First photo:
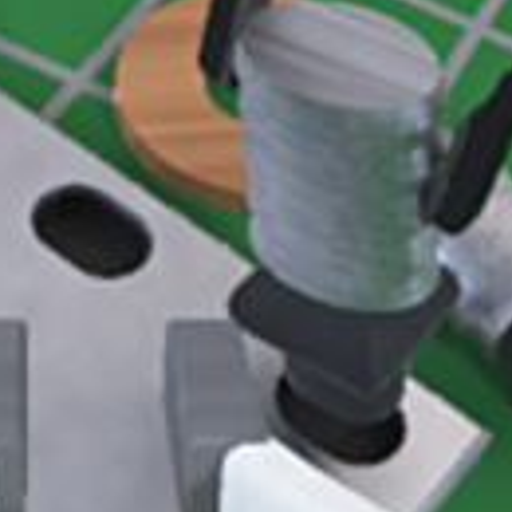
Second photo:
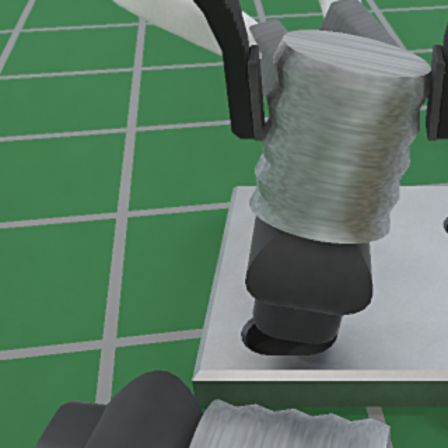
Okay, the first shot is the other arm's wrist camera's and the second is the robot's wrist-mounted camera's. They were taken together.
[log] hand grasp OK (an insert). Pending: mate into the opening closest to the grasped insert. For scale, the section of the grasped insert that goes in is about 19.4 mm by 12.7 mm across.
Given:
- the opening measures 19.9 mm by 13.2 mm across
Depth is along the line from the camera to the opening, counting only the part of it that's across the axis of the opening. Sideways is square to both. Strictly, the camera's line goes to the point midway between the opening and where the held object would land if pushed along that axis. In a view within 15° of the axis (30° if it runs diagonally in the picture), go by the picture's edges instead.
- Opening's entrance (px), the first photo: [340, 410]
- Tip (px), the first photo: [344, 381]
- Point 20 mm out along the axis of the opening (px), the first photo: [365, 336]
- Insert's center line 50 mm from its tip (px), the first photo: [340, 127]
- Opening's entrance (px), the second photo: [289, 332]
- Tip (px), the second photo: [295, 323]
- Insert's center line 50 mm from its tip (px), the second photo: [343, 115]
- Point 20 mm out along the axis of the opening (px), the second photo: [285, 261]
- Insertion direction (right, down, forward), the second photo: [0.00, 0.81, 0.59]
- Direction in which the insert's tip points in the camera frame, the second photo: [-0.20, 0.80, 0.56]
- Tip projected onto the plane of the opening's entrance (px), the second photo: [296, 338]
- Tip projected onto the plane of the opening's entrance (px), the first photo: [339, 397]
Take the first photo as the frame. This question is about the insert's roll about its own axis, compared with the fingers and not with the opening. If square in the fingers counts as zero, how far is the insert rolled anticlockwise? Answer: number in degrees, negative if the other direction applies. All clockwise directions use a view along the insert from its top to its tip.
0
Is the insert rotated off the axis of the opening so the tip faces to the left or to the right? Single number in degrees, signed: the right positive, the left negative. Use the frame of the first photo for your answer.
11
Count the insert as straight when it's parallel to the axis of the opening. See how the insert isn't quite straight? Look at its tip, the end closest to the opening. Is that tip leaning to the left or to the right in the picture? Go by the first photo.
Right
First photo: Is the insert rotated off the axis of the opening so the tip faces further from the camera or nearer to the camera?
Nearer
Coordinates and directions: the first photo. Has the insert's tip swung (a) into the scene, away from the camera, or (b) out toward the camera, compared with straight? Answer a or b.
b
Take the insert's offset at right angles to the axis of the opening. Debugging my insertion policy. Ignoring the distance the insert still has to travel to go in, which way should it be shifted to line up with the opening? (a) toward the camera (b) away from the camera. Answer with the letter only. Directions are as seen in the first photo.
a
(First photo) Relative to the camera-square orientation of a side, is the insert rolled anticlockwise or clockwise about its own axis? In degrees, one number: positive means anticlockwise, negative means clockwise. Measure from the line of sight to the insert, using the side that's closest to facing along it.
-36
